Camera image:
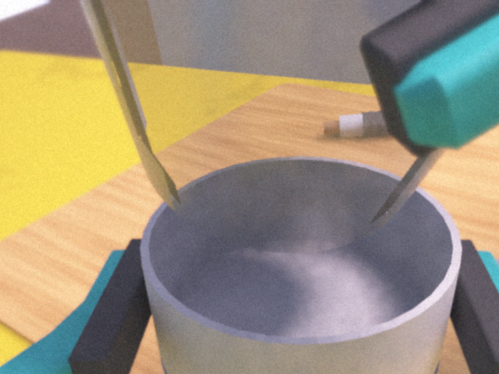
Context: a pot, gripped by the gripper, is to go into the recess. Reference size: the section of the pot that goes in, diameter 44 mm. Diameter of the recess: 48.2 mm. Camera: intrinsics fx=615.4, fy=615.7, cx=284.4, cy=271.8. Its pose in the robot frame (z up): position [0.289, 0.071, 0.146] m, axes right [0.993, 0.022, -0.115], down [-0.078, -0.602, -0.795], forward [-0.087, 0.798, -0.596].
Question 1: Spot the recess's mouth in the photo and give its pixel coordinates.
(300, 231)

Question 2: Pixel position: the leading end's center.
(279, 143)

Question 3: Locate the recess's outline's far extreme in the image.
(297, 159)

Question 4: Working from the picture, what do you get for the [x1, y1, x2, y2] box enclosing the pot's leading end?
[139, 58, 413, 252]

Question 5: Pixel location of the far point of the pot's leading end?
(284, 59)

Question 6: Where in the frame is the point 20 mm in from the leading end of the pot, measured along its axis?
(297, 31)

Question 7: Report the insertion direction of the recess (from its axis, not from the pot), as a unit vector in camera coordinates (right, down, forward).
[0.01, 0.78, 0.62]

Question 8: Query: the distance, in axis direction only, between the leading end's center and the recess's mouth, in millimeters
11.4 mm

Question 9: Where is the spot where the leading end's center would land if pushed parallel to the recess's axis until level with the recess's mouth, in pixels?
(280, 204)

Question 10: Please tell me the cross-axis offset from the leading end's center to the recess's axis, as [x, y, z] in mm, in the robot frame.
[3.3, -8.2, -0.6]

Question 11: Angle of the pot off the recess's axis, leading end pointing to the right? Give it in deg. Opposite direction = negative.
-8

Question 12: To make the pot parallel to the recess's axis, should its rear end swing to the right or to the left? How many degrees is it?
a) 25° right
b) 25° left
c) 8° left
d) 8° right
c

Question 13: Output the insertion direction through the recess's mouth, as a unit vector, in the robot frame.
[-0.10, 0.03, -0.99]

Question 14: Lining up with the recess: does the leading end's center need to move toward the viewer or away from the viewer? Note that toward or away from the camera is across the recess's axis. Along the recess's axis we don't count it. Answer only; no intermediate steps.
Toward

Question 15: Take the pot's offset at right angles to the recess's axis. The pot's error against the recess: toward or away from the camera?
Away

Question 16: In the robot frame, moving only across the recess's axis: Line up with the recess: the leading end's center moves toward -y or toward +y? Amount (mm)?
-y, 8.2 mm

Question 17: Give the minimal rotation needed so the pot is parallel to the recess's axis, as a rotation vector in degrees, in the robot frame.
[-16, -8, 1]

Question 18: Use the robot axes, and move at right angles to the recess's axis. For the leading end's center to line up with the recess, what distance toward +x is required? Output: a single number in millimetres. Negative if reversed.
+3.3

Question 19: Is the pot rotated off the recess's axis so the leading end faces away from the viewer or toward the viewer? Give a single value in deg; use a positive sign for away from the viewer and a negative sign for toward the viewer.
+16

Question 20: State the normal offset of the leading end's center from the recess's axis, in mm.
8.9 mm
